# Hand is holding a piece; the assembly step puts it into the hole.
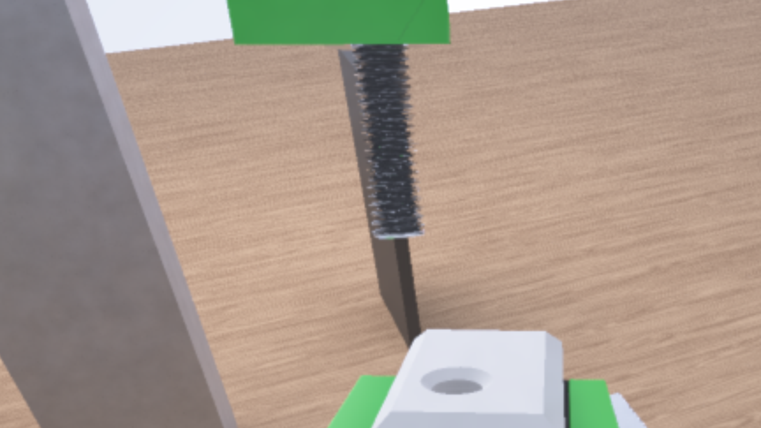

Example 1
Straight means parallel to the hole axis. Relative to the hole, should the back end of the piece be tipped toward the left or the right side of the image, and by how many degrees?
Toward the right side, 3 degrees
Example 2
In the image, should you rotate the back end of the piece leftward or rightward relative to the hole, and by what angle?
Rightward, 3°
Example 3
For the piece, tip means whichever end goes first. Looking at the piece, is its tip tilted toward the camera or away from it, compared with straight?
toward
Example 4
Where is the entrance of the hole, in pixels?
(456, 380)
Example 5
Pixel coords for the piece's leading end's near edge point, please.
(398, 238)
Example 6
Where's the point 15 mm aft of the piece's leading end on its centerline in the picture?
(384, 91)
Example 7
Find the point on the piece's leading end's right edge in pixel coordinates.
(425, 233)
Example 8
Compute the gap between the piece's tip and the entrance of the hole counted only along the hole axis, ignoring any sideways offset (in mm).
17.4 mm
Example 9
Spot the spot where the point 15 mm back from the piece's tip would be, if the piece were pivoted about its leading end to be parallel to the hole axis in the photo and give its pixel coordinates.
(390, 91)
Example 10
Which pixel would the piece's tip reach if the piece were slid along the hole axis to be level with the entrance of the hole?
(408, 379)
